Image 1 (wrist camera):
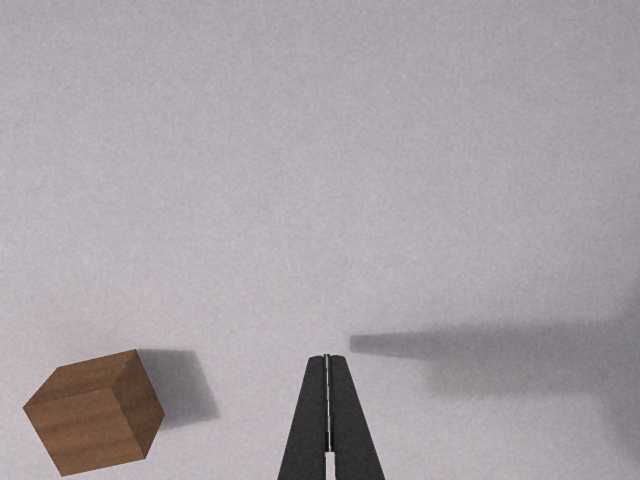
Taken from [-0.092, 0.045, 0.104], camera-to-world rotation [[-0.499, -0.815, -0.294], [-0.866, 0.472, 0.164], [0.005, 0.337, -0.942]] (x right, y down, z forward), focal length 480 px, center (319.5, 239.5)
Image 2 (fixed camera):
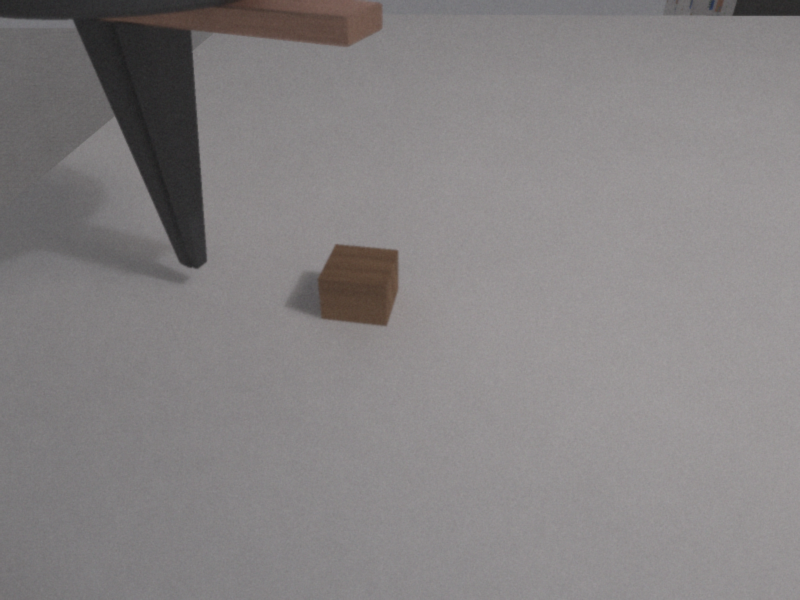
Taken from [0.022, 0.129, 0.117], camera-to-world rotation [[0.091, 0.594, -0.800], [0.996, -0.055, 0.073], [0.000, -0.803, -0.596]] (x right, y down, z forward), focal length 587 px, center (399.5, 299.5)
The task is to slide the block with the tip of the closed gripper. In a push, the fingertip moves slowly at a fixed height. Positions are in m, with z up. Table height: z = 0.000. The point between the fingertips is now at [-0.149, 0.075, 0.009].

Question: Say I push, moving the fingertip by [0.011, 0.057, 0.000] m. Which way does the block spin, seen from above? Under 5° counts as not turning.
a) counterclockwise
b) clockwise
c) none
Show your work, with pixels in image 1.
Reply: The push goes from [327, 362] to [104, 429].
In image 1, it goes mostly left.
The center of mass is at [99, 411].
The push's line passes below the center of mass.
Pushing left, below the center of mass, turns it clockwise.
Answer: b

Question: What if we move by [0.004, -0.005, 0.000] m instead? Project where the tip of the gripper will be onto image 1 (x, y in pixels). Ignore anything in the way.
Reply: [336, 339]

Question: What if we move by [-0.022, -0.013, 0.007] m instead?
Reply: [423, 426]
